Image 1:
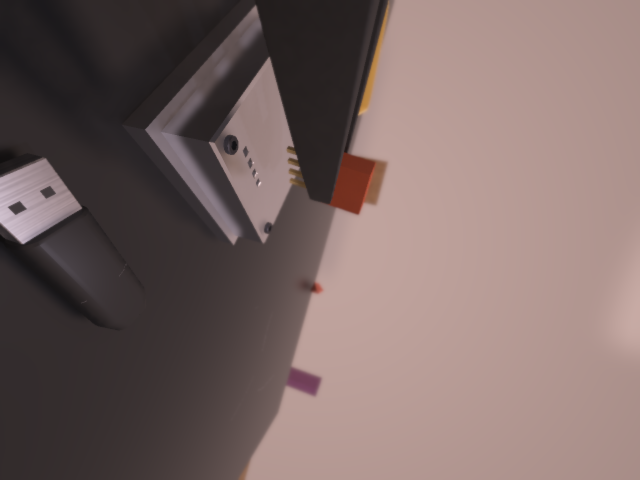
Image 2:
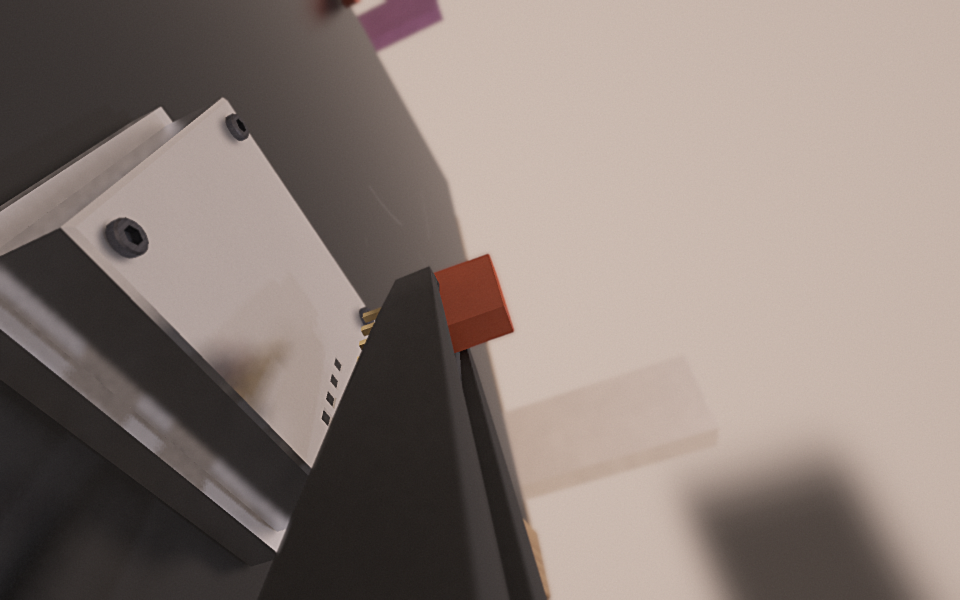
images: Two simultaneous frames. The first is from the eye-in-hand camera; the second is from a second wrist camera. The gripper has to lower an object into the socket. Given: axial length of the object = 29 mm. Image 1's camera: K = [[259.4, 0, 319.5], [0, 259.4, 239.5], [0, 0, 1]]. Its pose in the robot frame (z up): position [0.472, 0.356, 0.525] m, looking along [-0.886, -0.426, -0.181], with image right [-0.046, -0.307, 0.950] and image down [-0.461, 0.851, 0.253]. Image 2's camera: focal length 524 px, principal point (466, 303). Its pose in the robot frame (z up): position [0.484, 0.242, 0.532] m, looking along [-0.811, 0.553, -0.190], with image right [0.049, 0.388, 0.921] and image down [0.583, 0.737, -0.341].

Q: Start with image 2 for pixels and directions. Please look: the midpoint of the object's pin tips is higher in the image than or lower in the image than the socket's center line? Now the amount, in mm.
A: 7.7 mm higher
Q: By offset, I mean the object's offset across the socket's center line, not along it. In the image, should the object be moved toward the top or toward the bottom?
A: Bottom
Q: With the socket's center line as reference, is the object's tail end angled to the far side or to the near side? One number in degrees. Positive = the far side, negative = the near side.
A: +5.6
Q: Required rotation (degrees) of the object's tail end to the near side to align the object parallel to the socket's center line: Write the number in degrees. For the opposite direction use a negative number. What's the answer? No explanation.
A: +5.6
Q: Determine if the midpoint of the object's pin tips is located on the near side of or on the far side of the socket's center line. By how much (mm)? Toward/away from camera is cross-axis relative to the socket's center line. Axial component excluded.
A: 1.5 mm to the near side
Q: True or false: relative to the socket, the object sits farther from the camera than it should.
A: False
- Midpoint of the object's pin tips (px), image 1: (289, 165)
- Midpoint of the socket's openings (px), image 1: (252, 167)
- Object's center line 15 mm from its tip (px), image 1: (327, 178)
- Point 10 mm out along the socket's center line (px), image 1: (279, 173)
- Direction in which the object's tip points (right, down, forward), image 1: [-0.93, -0.34, 0.15]
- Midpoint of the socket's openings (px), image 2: (333, 389)
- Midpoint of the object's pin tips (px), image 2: (361, 338)
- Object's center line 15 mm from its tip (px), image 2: (432, 313)
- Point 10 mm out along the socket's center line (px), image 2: (376, 374)
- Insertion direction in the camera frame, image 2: [-0.92, 0.34, 0.19]
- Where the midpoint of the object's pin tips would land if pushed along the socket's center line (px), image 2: (317, 355)
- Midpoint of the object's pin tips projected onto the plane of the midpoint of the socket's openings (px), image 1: (263, 160)
